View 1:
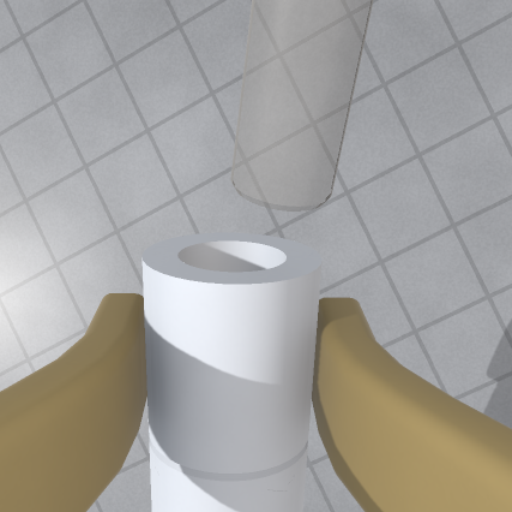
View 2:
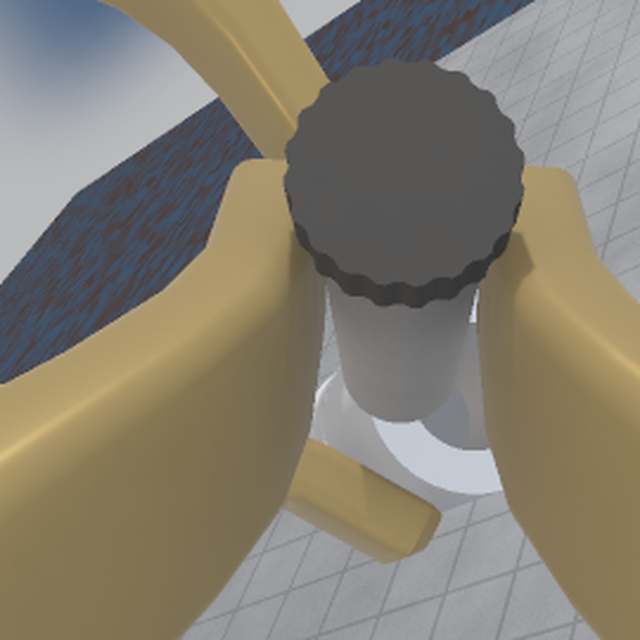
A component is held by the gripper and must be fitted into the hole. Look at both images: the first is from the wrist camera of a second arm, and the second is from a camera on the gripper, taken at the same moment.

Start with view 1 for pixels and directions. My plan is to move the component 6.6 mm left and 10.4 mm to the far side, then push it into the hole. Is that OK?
No. Tilt the component's tail end 6.1° left and 11.5° to the far side, pivoting on its tip. Then make that move, and slide it straight in.
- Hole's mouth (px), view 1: [232, 255]
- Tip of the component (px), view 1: [280, 191]
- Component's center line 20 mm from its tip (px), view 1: [307, 28]
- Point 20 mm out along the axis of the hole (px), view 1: [234, 118]
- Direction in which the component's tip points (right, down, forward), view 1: [-0.12, 0.80, 0.59]
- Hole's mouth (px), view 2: [471, 385]
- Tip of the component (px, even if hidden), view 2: [400, 367]
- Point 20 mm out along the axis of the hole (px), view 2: [520, 354]
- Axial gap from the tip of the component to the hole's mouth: 12.0 mm
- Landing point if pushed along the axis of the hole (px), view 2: [378, 386]
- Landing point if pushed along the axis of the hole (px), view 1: [276, 277]
